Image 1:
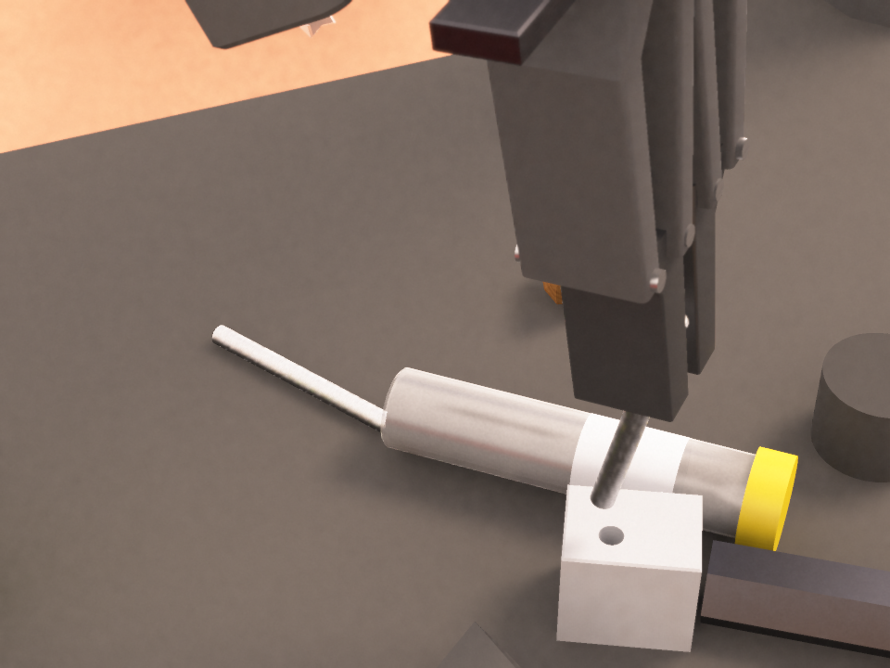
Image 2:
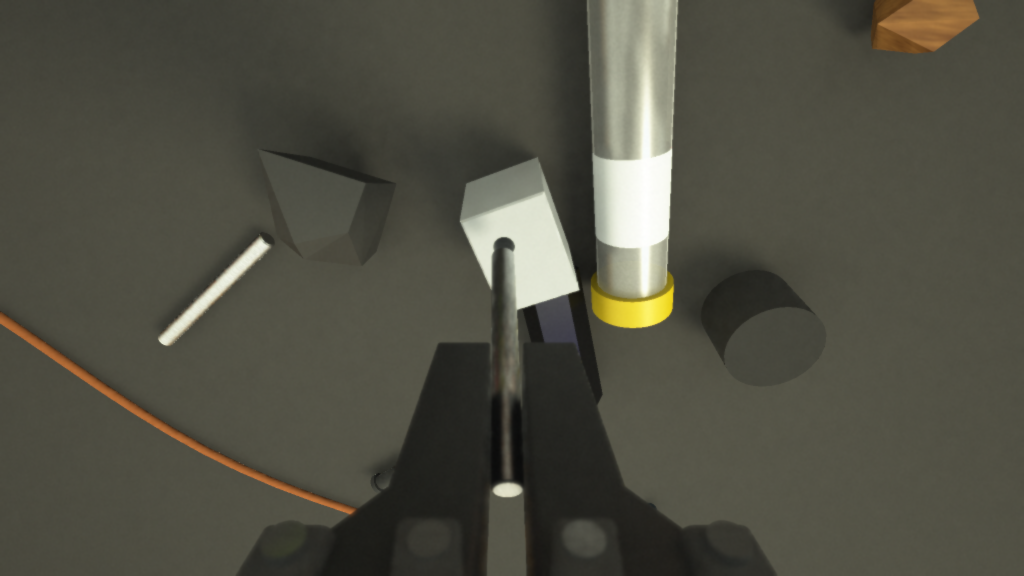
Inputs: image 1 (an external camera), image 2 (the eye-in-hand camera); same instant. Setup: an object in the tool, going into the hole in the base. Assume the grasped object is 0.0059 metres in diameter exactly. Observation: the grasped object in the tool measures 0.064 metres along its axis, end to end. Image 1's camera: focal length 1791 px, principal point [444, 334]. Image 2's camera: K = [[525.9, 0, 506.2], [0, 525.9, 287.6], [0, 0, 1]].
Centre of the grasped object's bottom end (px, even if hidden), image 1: [601, 500]
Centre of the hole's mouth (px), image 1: [611, 535]
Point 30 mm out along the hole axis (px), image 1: [618, 447]
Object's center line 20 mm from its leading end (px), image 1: [623, 447]
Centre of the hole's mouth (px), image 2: [503, 246]
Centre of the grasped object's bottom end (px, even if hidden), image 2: [503, 255]
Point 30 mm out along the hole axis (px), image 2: [504, 304]
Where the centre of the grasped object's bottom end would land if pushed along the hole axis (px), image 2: [502, 237]
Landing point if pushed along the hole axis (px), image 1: [599, 532]

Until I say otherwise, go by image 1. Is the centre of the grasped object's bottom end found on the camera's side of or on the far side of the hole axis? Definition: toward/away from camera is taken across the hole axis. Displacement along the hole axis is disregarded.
Far side

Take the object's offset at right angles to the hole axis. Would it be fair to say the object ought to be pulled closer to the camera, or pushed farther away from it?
pulled

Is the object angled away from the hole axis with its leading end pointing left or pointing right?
Left

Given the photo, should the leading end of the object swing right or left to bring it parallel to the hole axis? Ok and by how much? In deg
Right, 11.2°

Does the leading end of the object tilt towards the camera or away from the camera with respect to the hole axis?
Away

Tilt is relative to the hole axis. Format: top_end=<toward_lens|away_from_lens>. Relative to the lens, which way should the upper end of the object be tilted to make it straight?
top_end=away_from_lens

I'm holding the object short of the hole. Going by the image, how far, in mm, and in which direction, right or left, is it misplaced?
3 mm, left

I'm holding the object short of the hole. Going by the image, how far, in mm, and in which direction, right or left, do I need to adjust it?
3 mm, right

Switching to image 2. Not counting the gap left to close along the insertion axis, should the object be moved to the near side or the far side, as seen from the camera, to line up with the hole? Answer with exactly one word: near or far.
far

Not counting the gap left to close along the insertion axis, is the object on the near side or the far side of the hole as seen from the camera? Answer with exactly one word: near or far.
near
